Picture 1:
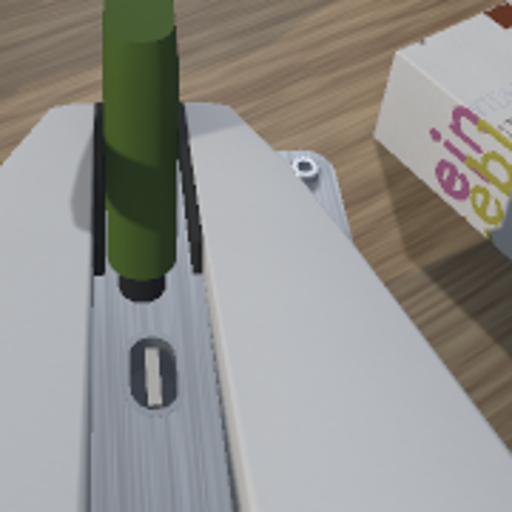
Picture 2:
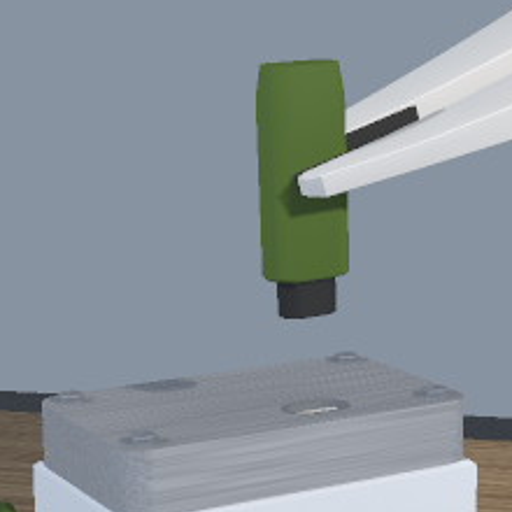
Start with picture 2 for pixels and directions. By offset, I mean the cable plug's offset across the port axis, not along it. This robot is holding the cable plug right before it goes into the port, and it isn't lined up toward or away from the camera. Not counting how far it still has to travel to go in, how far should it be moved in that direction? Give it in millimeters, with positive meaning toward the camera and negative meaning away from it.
-3.0 mm

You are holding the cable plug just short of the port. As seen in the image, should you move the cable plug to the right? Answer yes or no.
Yes

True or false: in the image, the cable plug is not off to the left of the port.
False

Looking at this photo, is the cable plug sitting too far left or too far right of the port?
It's sitting too far left.

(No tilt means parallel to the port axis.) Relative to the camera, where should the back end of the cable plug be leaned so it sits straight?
Away from the camera
